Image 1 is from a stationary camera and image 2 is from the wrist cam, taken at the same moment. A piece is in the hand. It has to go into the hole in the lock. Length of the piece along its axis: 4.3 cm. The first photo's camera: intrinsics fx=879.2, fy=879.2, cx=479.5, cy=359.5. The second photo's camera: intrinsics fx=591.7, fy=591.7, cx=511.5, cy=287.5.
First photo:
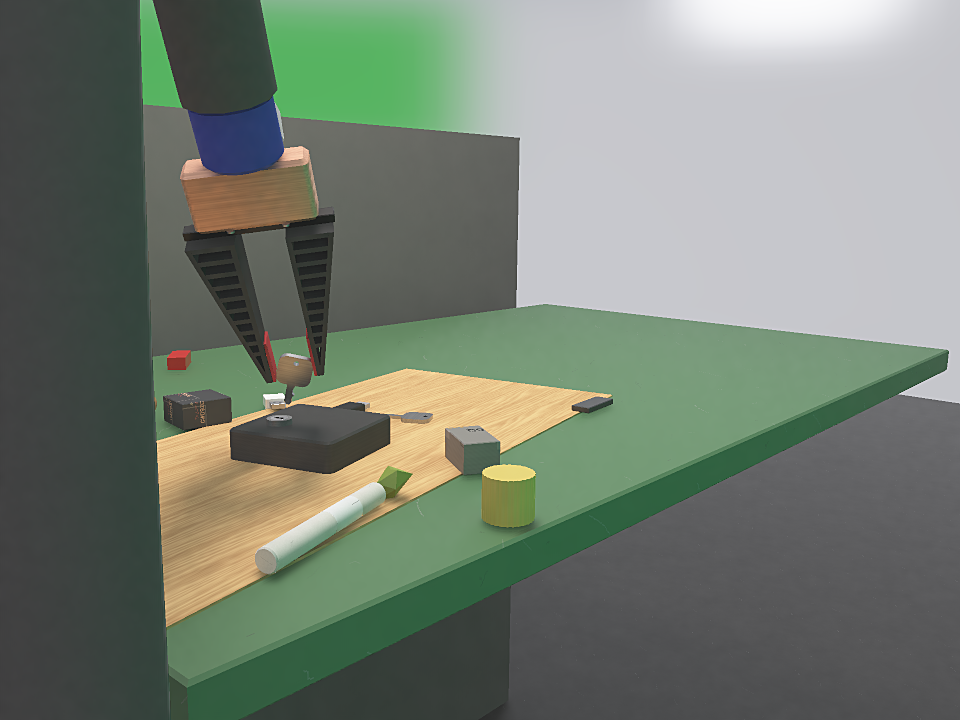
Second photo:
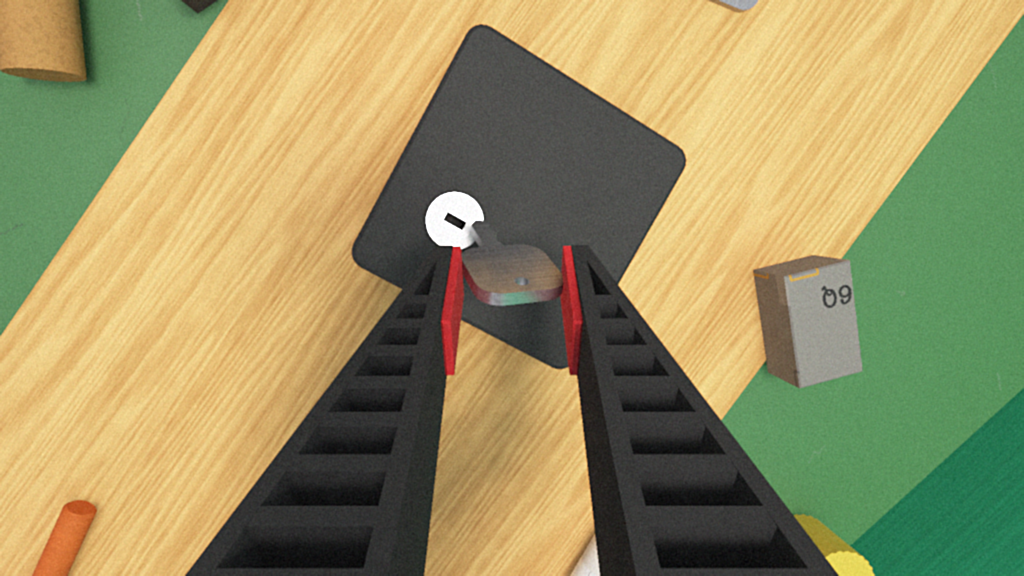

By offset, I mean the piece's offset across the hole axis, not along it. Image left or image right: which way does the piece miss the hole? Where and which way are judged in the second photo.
Image right
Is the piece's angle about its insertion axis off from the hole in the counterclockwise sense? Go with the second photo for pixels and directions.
Yes.
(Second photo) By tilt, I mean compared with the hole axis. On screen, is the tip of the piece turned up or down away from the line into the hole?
up
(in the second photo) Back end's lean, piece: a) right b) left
a
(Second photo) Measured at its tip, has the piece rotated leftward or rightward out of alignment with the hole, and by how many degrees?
Leftward, 13°
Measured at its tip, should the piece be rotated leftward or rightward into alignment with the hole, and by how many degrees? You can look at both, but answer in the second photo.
Rightward, 13°
